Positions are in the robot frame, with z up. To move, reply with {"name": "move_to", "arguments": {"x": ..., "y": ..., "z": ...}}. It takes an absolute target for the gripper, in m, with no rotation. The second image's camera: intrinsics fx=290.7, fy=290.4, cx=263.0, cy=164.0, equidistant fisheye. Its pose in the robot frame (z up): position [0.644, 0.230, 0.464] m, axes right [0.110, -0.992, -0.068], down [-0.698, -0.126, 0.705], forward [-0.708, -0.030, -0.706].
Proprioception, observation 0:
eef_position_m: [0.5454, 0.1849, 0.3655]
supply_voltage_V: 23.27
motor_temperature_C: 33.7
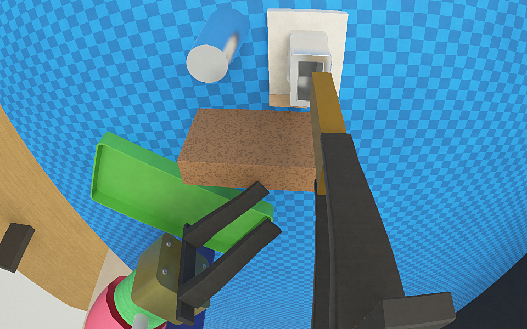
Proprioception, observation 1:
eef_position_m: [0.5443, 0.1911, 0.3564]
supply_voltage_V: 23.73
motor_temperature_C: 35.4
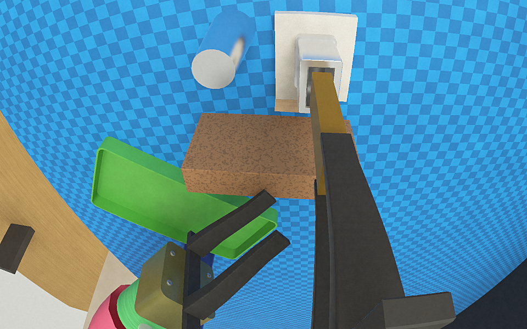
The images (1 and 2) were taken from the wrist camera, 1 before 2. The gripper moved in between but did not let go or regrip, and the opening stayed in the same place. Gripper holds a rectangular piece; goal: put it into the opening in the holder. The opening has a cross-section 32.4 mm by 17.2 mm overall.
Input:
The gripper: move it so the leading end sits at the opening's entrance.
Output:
{"name": "move_to", "arguments": {"x": 0.5452, "y": 0.1916, "z": 0.3562}}

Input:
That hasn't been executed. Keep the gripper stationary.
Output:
{"name": "move_to", "arguments": {"x": 0.5443, "y": 0.1911, "z": 0.3564}}

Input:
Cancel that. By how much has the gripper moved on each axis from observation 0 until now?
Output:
[-0.0011, 0.0062, -0.0091]
